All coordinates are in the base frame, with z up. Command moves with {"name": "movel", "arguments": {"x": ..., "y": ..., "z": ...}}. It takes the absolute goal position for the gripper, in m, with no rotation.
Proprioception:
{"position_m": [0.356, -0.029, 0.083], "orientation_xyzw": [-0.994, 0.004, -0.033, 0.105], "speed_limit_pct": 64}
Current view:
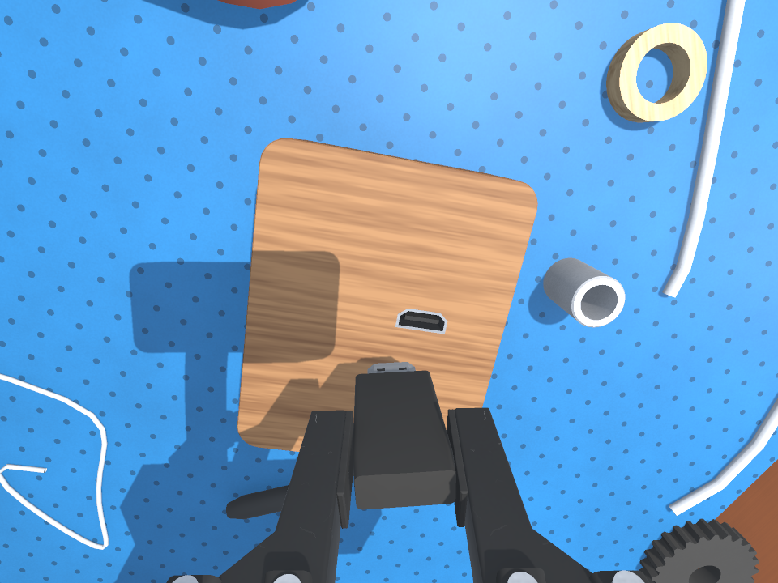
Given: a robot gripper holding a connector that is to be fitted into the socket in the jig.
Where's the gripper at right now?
[0.356, -0.029, 0.083]
